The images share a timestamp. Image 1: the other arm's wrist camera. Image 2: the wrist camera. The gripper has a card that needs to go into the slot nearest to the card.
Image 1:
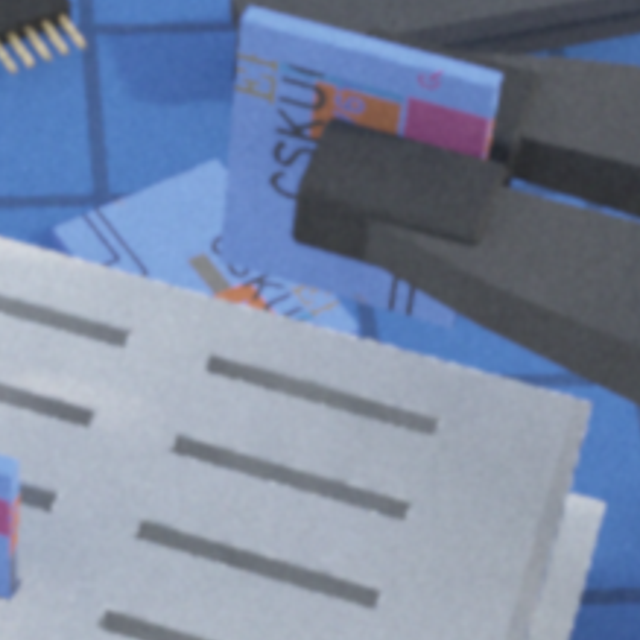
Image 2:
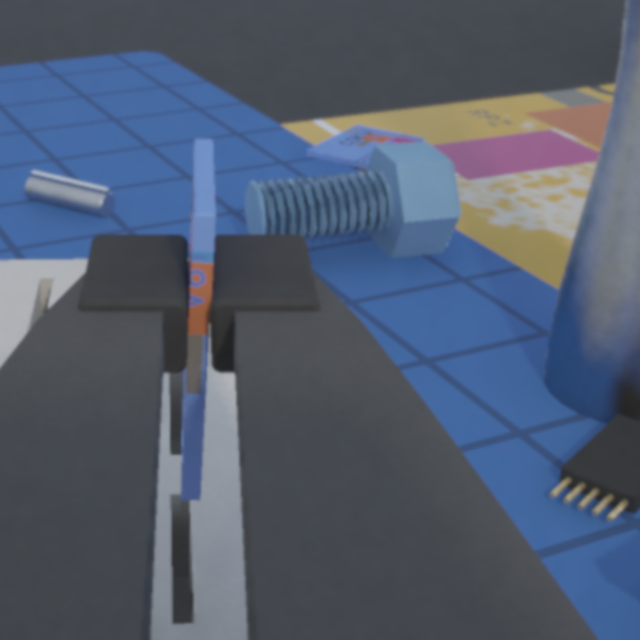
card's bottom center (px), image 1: (337, 288)
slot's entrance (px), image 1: (321, 393)
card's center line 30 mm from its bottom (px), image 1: (368, 61)
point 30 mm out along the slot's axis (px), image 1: (349, 193)
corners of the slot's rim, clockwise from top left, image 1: (211, 353), (439, 417), (433, 435), (204, 369)
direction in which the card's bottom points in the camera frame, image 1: [-0.03, 0.72, 0.70]
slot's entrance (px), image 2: (181, 552)
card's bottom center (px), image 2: (191, 440)
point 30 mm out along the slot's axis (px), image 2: (180, 321)
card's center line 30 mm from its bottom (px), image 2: (203, 191)
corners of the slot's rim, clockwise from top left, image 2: (170, 492), (189, 492), (194, 622), (172, 622)
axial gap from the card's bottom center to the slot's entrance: 15.1 mm
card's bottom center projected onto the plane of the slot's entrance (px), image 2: (191, 552)
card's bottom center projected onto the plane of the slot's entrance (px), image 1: (324, 385)

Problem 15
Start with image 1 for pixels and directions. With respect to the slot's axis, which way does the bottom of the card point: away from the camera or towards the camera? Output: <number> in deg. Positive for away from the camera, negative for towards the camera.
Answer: -2.6

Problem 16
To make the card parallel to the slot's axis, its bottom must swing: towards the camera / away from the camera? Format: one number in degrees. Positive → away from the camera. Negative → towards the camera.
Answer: 2.6

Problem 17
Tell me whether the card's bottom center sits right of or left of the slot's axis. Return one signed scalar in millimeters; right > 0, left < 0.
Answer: 0.1

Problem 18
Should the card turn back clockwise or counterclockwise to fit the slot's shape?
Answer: counterclockwise

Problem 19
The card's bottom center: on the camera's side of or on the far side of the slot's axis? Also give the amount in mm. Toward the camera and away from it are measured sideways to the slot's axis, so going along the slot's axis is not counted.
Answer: far side, 1.1 mm

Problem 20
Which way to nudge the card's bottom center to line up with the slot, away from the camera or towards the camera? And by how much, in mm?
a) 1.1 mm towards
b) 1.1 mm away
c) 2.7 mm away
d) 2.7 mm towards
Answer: a

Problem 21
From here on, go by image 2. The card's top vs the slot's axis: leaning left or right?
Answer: right

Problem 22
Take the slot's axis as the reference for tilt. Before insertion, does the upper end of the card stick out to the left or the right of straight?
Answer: right
